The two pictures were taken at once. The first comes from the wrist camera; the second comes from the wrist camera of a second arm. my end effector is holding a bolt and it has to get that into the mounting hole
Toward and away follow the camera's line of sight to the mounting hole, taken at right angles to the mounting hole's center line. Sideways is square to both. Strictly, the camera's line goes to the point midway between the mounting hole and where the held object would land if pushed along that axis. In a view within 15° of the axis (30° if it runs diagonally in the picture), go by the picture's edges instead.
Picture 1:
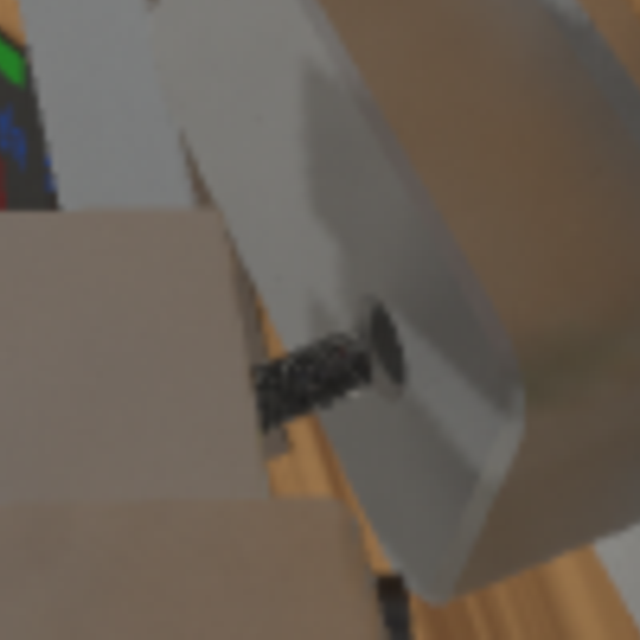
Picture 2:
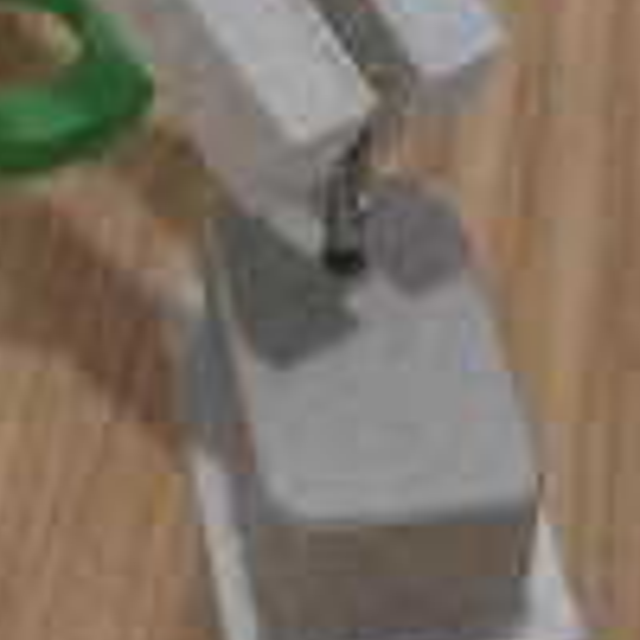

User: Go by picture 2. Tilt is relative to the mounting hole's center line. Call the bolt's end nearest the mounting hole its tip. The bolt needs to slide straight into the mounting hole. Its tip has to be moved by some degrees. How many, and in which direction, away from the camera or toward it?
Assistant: 2 degrees, away from the camera.
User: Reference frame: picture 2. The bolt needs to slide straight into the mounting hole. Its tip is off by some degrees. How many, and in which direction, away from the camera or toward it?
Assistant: 2 degrees, toward the camera.
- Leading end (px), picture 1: (359, 359)
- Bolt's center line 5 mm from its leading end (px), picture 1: (299, 383)
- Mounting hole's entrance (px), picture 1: (379, 347)
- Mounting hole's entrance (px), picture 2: (344, 252)
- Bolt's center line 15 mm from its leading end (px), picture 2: (351, 131)
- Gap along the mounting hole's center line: 1.9 mm
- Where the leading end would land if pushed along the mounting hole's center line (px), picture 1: (382, 351)
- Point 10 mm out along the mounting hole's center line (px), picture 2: (349, 185)
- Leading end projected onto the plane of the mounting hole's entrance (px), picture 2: (342, 250)
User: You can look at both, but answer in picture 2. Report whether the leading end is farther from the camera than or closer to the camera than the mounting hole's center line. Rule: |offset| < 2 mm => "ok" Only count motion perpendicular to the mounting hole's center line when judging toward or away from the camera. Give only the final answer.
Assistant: ok
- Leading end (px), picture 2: (343, 237)
